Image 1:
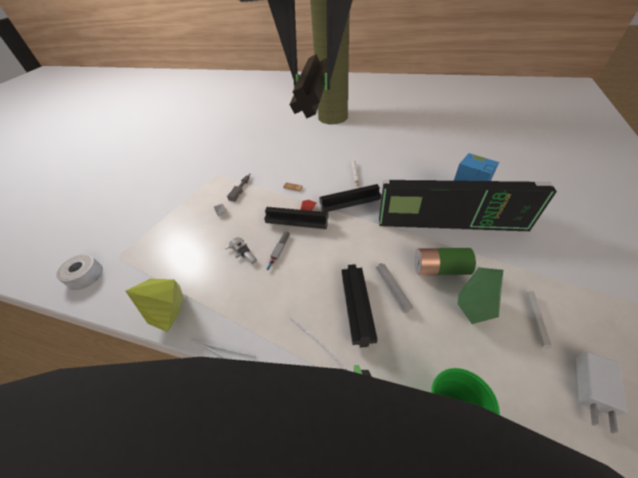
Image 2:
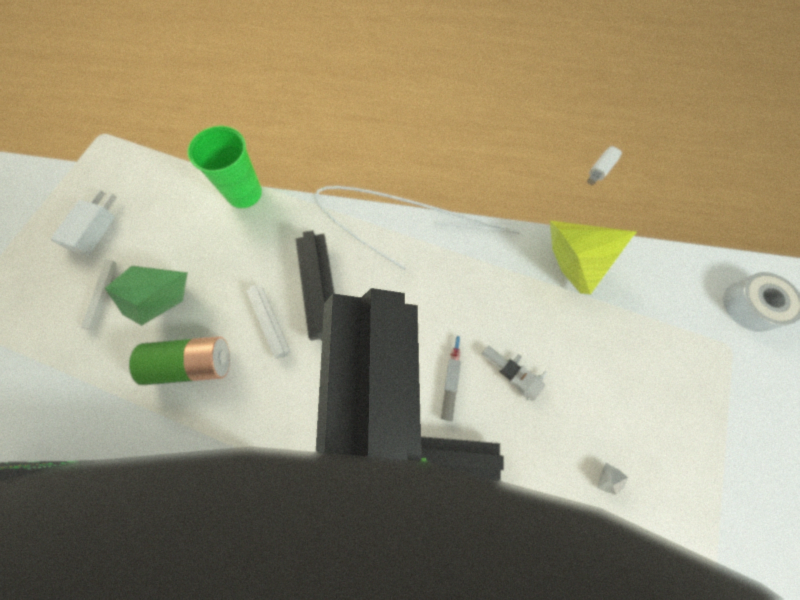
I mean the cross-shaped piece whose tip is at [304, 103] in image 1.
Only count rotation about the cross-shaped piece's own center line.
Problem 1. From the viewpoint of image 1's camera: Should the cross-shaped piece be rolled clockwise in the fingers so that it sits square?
yes

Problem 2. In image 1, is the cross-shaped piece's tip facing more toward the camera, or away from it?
toward

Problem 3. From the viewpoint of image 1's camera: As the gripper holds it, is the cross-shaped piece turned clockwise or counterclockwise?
counterclockwise

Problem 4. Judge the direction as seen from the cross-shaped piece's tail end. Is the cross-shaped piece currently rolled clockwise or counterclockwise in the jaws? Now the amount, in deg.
clockwise, 23.4 degrees

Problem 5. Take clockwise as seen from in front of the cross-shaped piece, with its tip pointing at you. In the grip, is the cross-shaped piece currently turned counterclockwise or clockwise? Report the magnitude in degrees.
counterclockwise, 23.4 degrees
